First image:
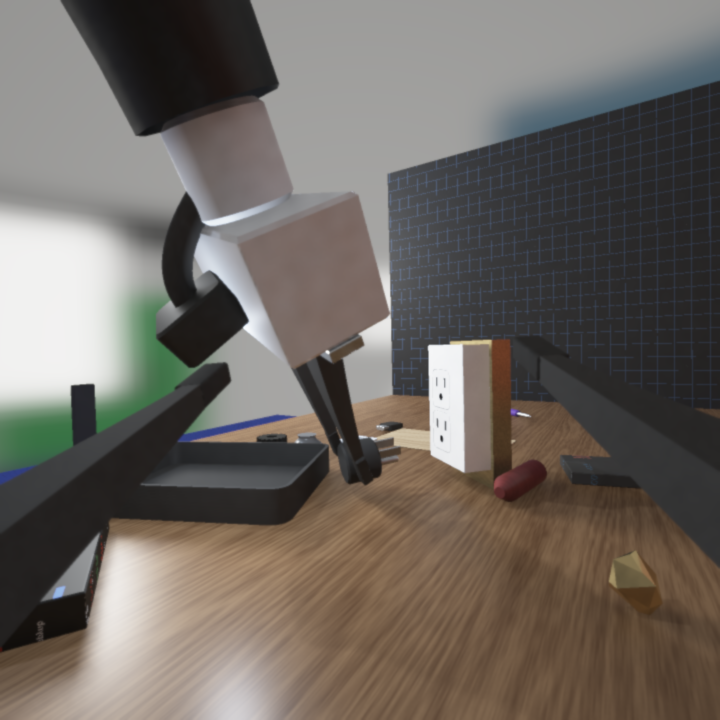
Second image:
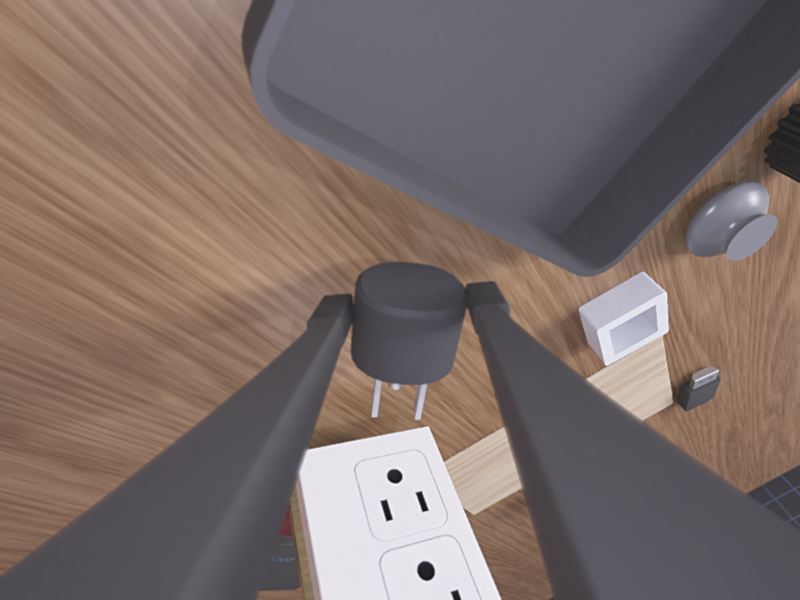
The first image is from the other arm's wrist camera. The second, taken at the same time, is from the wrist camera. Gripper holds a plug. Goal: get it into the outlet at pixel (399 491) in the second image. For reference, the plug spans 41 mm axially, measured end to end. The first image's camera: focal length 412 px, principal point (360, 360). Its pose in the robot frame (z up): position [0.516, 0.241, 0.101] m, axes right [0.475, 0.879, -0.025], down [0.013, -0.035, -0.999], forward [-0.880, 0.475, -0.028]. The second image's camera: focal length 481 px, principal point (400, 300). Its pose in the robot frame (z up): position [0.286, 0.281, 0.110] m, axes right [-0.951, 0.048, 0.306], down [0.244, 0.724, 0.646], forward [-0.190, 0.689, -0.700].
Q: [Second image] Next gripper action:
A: Tilt the plug's tail end 3° to the right and 6° toward the viewer, pivoting on its tip. Roll it 17° anticlockwise, as seen from its tail end. Shift the plug 8.7 mm to the right and 7.9 mm toward the viewer. Then push it straight in.
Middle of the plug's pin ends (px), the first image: (397, 451)
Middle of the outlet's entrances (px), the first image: (441, 431)
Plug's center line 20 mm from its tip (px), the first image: (371, 457)
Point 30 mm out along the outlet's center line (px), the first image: (405, 434)
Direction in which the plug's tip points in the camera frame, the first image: [0.95, -0.15, 0.27]
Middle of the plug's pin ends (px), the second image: (395, 398)
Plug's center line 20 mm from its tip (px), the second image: (403, 348)
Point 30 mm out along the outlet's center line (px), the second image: (414, 441)
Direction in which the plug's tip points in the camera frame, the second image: [-0.11, 0.83, 0.54]
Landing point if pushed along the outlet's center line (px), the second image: (380, 464)
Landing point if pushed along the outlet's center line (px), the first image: (444, 446)
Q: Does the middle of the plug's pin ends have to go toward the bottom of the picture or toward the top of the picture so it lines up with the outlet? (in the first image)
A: Up
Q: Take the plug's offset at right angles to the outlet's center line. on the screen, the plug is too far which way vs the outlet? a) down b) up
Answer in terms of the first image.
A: a
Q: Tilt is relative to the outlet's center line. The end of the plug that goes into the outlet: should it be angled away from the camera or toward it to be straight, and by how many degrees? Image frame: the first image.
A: Away from the camera, 2°
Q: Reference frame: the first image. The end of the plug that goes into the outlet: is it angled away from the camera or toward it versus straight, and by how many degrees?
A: Toward the camera, 2°
